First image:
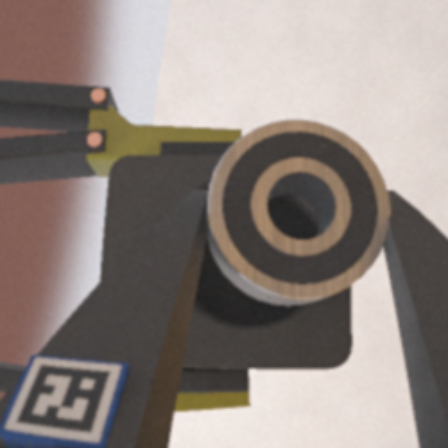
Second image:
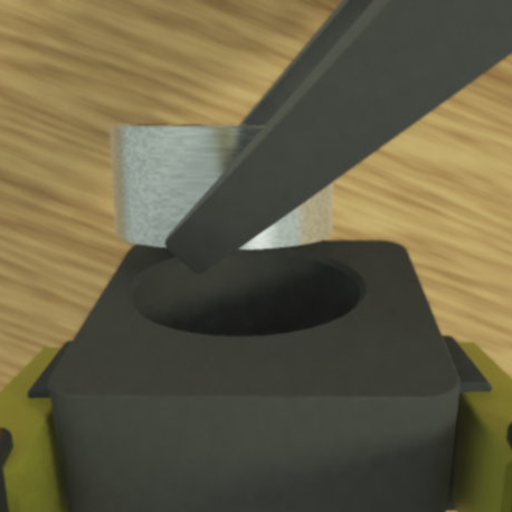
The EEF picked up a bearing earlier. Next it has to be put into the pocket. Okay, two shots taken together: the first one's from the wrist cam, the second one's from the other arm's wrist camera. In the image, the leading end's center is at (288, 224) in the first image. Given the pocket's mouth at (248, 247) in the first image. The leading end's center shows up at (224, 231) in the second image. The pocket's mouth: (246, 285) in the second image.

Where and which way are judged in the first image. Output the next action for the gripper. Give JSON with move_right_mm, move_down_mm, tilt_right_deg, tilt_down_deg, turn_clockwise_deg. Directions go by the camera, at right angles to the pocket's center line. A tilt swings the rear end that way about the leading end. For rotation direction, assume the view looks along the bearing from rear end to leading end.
{"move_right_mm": -10.8, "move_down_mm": 4.9, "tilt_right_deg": -9, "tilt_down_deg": -1, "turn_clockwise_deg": 0}
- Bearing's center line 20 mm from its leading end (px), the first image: (301, 205)
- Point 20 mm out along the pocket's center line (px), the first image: (242, 231)
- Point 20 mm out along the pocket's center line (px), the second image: (243, 180)
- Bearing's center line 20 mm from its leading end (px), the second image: (223, 127)
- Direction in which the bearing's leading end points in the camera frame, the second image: [-0.01, 0.96, 0.28]
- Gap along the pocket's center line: 7.1 mm
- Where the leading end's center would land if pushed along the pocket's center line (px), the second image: (225, 265)
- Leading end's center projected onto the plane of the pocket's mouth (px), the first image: (288, 229)
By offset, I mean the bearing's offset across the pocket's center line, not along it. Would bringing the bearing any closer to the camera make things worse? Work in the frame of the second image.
No
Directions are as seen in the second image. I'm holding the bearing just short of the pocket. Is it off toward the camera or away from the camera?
It's off away from the camera.
